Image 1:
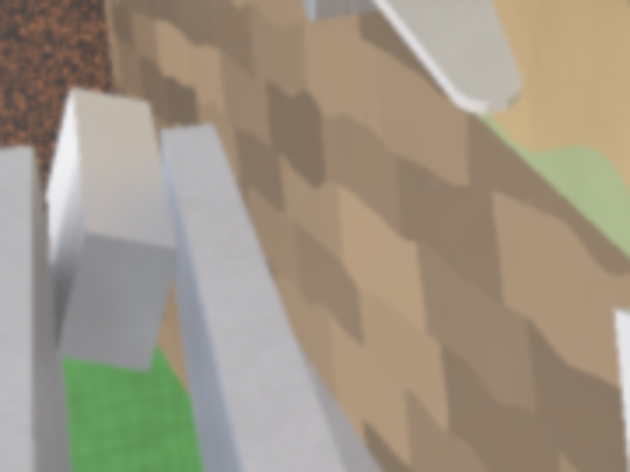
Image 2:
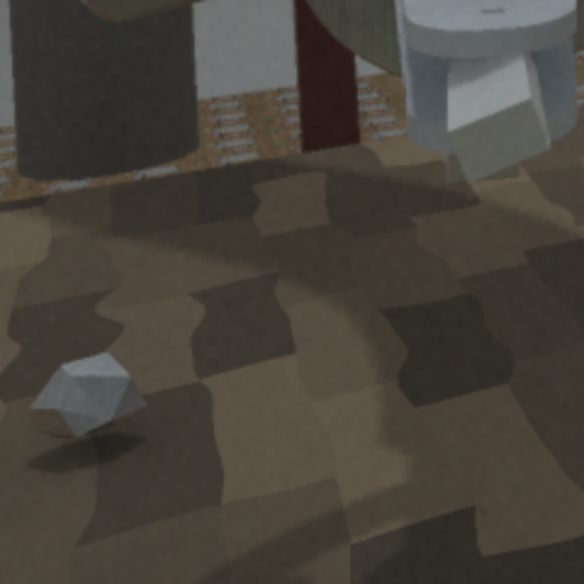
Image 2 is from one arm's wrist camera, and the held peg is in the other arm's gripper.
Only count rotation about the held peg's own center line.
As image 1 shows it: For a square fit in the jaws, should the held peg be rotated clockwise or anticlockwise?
Anticlockwise

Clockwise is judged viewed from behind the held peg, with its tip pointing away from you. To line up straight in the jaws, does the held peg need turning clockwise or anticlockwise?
Anticlockwise

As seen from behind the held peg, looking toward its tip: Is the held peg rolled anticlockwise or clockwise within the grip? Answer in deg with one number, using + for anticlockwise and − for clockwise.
-19

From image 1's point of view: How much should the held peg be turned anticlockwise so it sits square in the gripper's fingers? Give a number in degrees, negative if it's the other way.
19

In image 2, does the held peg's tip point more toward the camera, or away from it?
Toward
